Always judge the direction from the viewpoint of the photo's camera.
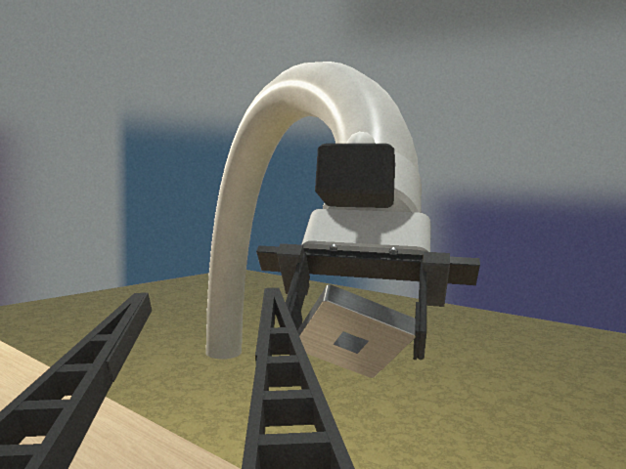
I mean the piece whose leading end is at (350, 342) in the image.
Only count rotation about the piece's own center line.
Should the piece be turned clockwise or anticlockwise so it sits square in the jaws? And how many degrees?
27° anticlockwise
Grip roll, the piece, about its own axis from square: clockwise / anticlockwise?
Clockwise
